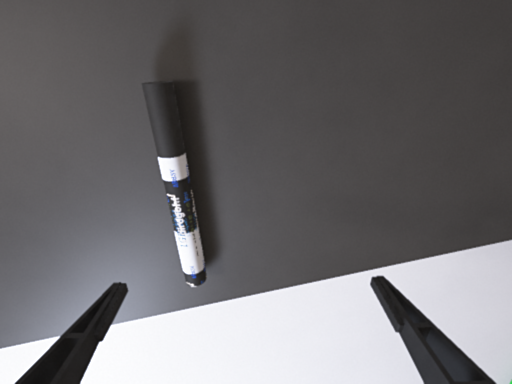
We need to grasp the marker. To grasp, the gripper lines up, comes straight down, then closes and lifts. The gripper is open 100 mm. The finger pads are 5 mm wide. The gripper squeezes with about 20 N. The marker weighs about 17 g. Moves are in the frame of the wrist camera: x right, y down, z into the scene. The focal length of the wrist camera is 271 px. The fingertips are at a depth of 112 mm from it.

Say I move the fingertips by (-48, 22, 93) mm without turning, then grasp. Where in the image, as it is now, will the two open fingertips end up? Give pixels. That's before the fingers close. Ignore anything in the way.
(122, 271) and (255, 268)

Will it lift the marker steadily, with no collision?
Yes.
